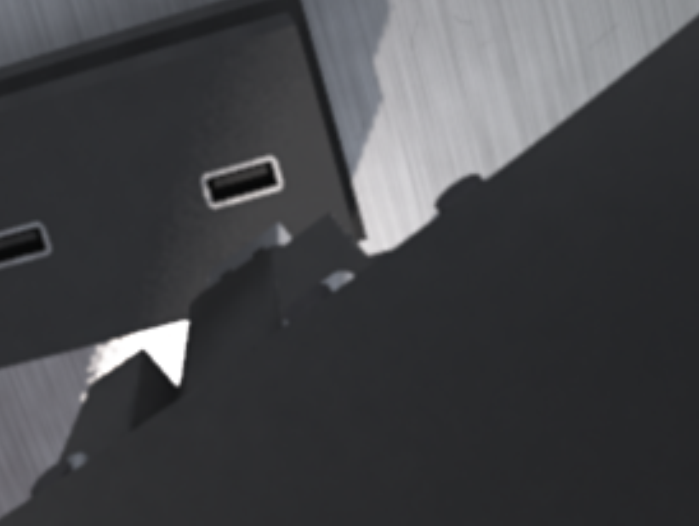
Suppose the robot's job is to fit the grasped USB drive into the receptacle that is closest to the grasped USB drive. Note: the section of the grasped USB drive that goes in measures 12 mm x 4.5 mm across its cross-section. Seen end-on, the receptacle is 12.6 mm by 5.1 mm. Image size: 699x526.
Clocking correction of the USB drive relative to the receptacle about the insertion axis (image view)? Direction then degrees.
CW 21 deg

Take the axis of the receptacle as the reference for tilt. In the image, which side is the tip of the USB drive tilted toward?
Right

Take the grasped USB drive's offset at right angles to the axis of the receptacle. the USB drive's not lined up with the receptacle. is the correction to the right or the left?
to the left

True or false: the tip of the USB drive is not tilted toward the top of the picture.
False

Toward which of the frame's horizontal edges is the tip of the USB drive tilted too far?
Toward the top edge
